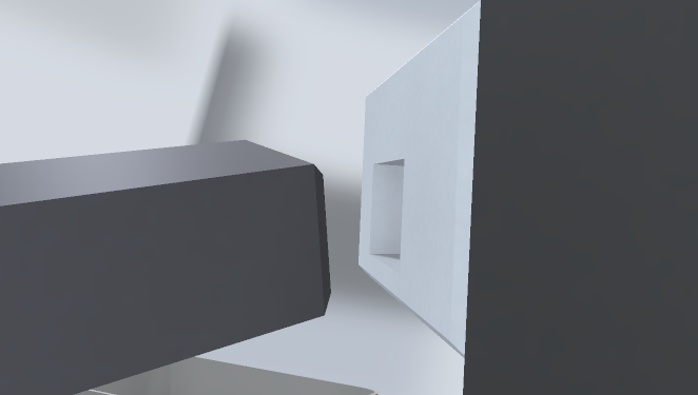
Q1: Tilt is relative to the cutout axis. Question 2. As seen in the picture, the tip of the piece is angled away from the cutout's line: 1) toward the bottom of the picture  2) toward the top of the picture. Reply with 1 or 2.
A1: 2
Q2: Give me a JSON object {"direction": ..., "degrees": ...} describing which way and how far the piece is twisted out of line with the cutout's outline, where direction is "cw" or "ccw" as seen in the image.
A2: {"direction": "cw", "degrees": 11}
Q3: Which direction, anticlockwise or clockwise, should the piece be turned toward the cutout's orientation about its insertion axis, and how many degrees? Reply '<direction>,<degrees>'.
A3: anticlockwise,11
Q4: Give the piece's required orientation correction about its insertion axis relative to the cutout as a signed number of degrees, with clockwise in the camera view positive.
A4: -11°
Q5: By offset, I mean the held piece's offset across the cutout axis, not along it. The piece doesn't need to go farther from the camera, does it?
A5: Yes, it does.
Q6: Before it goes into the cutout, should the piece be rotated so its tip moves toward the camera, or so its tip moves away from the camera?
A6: It should be rotated so its tip moves toward the camera.
